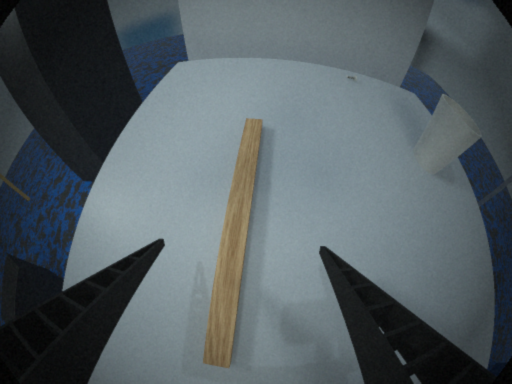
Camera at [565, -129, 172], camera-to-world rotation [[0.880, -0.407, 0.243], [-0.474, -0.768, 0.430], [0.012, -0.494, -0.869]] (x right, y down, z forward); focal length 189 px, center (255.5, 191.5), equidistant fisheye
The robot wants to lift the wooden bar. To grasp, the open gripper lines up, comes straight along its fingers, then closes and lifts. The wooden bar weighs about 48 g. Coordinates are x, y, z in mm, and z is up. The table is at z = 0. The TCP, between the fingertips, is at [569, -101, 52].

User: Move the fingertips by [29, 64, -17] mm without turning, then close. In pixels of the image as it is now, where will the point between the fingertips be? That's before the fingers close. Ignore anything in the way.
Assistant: [238, 173]

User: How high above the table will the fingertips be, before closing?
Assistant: 35 mm

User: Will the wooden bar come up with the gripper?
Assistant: No

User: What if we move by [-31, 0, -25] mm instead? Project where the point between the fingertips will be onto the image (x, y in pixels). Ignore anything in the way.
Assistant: [206, 272]
